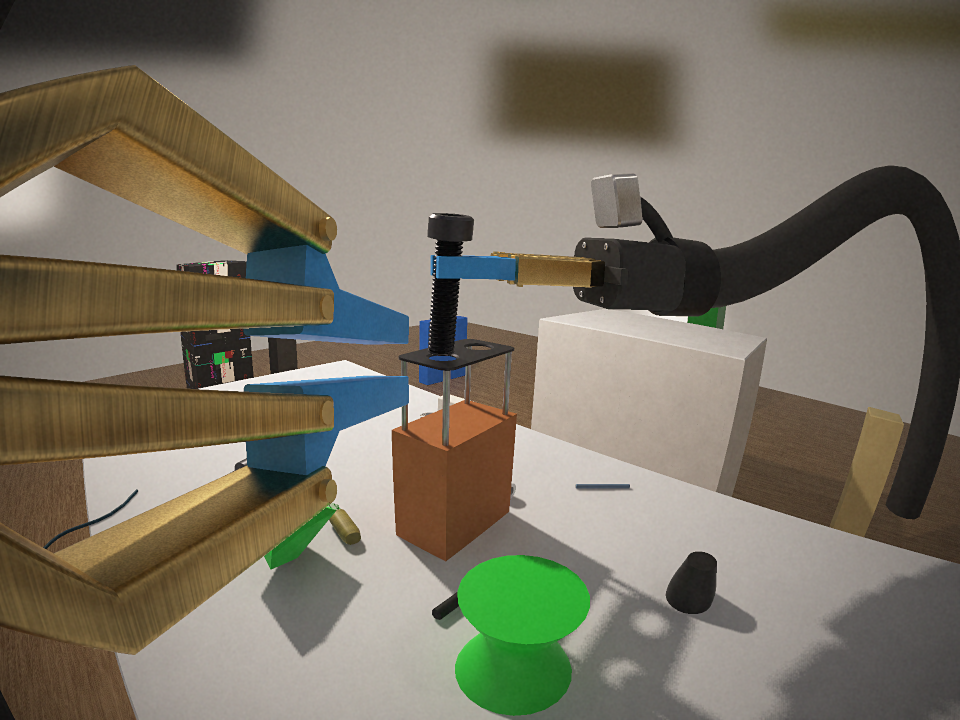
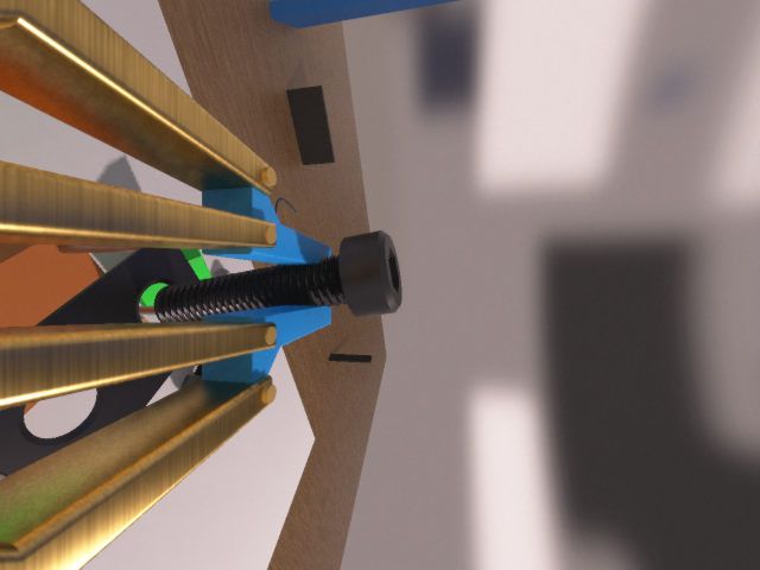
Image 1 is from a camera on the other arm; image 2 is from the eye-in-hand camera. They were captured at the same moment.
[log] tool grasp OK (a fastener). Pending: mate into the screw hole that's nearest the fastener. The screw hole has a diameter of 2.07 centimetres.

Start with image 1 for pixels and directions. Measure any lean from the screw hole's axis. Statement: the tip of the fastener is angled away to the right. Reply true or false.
false

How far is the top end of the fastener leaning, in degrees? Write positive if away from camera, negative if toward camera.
-8°

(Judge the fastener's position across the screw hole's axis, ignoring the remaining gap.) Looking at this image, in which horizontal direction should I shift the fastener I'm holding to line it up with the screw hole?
To the right.

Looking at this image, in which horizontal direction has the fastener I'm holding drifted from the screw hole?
To the left.

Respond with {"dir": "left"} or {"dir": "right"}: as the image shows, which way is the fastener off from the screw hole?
{"dir": "left"}
